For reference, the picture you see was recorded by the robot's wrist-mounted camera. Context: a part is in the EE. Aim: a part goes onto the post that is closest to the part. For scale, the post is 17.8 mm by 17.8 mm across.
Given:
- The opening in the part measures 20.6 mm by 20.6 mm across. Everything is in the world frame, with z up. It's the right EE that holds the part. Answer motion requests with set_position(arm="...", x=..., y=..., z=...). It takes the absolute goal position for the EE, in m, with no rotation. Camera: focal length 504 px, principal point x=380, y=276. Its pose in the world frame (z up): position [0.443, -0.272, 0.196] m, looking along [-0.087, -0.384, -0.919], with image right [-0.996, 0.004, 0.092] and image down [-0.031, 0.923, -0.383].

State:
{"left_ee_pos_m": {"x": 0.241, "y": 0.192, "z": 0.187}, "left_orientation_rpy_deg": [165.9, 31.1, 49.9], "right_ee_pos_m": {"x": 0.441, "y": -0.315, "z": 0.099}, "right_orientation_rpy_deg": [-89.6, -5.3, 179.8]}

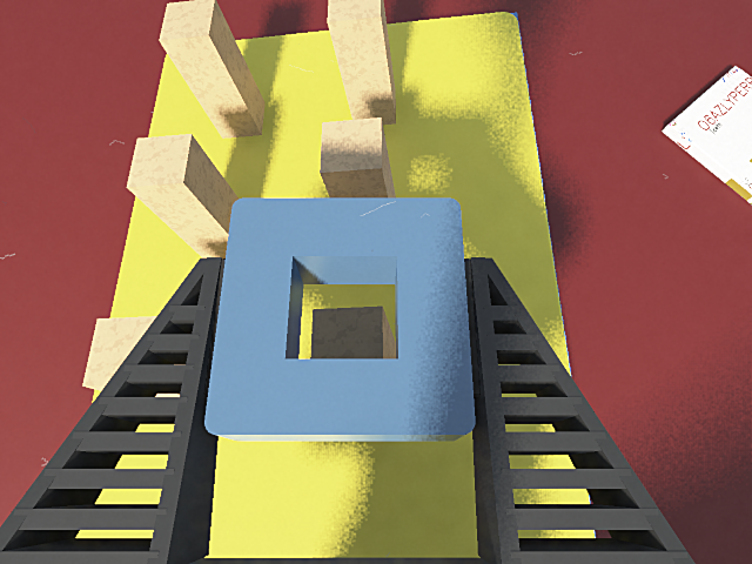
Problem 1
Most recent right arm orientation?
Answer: [-89.6, -5.3, 179.8]

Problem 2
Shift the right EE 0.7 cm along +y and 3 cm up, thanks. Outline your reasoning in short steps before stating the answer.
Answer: Now at {"x": 0.441, "y": -0.315, "z": 0.099}
Move by {"x": 0.000, "y": 0.007, "z": 0.030}
x: 0.441 + 0.000 = 0.441
y: -0.315 + 0.007 = -0.308
z: 0.099 + 0.030 = 0.129
=> set_position(arm="right", x=0.441, y=-0.308, z=0.129)

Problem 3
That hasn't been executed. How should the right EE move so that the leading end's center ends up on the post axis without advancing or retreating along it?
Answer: set_position(arm="right", x=0.444, y=-0.316, z=0.098)
